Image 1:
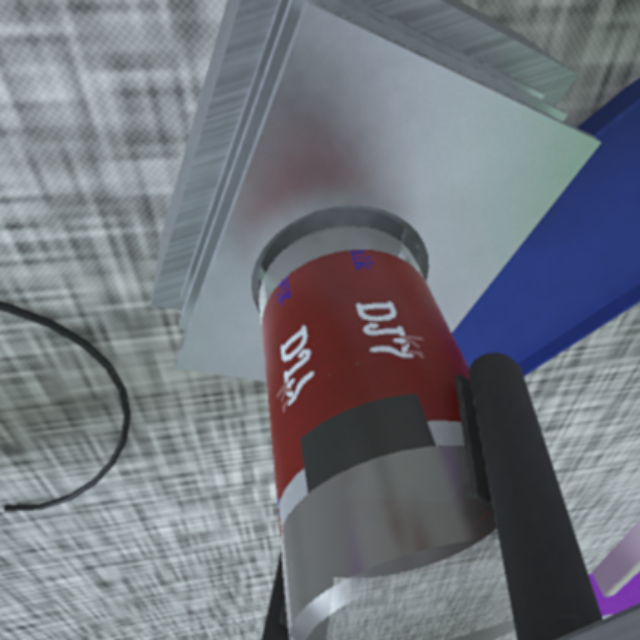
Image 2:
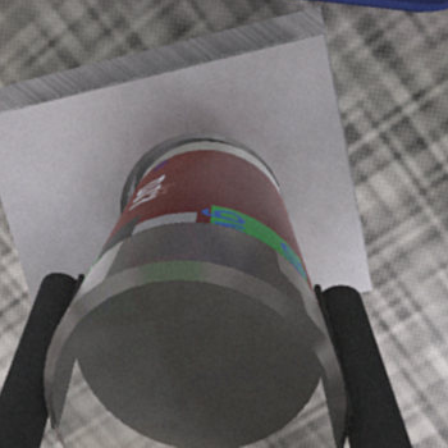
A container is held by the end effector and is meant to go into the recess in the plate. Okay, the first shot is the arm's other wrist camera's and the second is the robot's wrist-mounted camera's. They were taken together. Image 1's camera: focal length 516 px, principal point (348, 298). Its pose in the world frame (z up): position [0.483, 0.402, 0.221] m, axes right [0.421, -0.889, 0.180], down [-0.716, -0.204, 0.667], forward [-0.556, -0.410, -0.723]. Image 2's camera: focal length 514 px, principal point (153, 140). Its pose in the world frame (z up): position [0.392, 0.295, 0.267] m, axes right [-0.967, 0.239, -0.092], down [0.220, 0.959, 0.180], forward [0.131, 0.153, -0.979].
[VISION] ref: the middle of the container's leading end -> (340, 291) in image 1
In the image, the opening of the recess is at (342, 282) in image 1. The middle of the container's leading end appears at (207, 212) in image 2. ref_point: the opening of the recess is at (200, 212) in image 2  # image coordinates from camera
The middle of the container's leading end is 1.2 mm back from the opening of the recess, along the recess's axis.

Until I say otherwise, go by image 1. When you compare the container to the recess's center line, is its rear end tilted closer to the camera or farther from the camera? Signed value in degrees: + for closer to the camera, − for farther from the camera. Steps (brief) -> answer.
If it were straight, the container would be seen about 43° from end-on
It's seen about 40° from end-on
Its rear end leans 43 - 40 = 3° closer to the camera, so its leading end points farther from the camera
Answer: 3
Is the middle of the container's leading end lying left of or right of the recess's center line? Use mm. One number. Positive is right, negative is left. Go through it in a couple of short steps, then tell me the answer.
Leading end at (340, 291), recess at (342, 282)
Gap along the axis ≈ 1.2 mm
Pushed straight in, it lands at (339, 288)
Its miss has a component of 4.3 px left
Scale that way ≈ 3.5 px/mm
Offset = 4.3 / 3.5 = 1.2 mm
Answer: -1.2
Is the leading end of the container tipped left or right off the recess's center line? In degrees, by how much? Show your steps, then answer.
Leading end at (340, 291)
50 mm back along its center line: (381, 436)
If it were straight, that would be at (379, 443)
The difference has a component of 3.7 px right
At about 4.68 px/mm, that's 3.7 / 4.68 = 0.8 mm
Its rear end leans asin(0.8 / 50) = 1° that way, so its leading end points left
Answer: left, 1°
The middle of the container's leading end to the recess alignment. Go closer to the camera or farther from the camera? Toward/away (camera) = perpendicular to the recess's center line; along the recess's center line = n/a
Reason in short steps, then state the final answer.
Image 1: leading end at (340, 291), recess at (342, 282)
Image 2: leading end at (207, 212), recess at (200, 212)
Let g be the gap along the axis, d the offset away from image 1's camera, and s the offset to the right in image 1
s ≈ -1.2 mm
In image 1 it looks 2.2 mm out along the axis: 0.67 g + 0.75 d = 2.2
In image 2 it looks -0.2 mm out along the axis: 0.31 g - 0.72 d - 0.62 s = -0.2
Solving: g = 1.2 mm, d = 1.8 mm
Answer: closer
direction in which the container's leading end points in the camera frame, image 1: [-0.19, -0.63, 0.76]
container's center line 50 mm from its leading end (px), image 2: (199, 291)
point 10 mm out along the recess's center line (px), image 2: (200, 223)
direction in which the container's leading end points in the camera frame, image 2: [0.14, -0.21, 0.97]
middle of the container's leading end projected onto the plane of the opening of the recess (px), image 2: (207, 211)
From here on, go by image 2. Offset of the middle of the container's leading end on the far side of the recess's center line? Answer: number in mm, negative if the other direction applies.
-0.6
